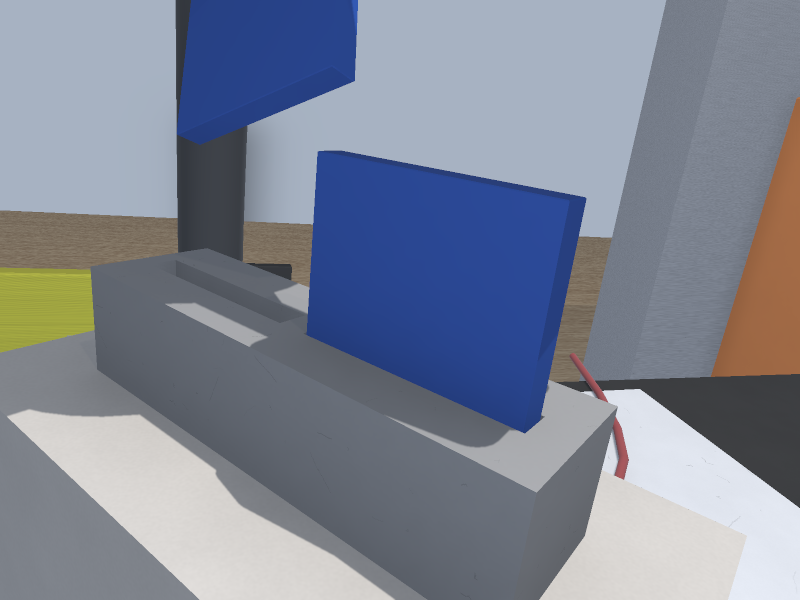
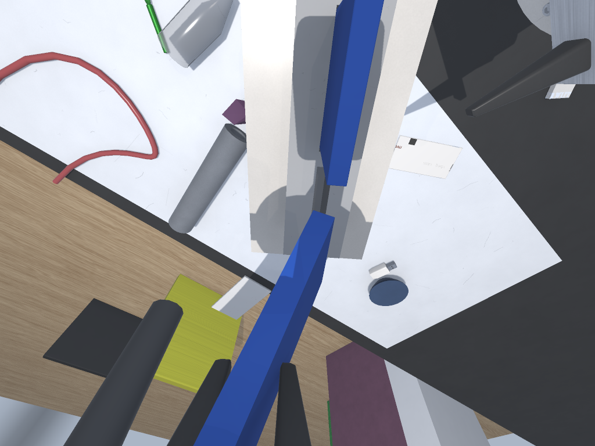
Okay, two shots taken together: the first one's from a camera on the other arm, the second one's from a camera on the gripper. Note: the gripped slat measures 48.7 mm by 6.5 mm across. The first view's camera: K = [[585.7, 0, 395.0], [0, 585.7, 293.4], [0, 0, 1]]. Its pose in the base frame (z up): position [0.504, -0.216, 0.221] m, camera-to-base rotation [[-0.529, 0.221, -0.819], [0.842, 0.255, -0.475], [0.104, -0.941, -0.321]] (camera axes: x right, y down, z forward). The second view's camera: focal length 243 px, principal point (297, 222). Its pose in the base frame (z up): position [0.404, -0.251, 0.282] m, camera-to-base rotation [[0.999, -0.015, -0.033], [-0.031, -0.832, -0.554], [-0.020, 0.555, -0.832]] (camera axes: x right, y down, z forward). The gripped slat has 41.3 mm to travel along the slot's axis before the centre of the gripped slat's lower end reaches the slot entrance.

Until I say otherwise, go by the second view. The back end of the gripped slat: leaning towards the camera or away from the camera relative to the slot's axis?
Away
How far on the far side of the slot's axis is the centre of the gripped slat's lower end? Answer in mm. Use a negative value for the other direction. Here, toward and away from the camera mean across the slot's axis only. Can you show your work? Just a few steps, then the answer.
The second view: leading end at (318, 253), slot at (318, 212)
The first view: leading end at (257, 110), slot at (221, 287)
Let g be the gap along the axis, d the offset away from the second view's camera, and s the offset to the right in the second view
s ≈ -1.6 mm
In the second view it looks 14.8 mm out along the axis: 0.52 g + 0.85 d + 0.01 s = 14.8
In the first view it looks 37.7 mm out along the axis: 0.94 g + 0.22 d - 0.24 s = 37.7
Solving: g = 41.6 mm, d = -8.0 mm
=> -8.0
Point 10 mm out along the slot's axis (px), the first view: (221, 247)
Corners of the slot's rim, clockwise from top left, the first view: (149, 264), (175, 259), (305, 315), (279, 323)
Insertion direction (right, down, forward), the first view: [-0.10, 0.94, 0.32]
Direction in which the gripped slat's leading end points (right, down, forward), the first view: [-0.02, 0.98, -0.21]
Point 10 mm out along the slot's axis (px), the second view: (319, 223)
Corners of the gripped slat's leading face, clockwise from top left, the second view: (313, 209), (335, 217), (322, 281), (308, 276)
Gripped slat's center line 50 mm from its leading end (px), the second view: (248, 413)
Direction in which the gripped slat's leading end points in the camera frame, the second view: [0.40, -0.75, 0.52]
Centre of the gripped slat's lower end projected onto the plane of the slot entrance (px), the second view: (314, 199)
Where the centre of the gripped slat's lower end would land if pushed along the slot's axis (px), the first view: (252, 293)
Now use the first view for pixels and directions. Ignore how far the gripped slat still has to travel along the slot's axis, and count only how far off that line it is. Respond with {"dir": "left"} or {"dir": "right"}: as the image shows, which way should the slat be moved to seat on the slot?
{"dir": "left"}
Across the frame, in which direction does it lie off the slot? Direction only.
right
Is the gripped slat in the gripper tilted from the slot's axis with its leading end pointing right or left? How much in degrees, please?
Left, 3°
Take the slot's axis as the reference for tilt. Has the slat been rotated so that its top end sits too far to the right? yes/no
yes
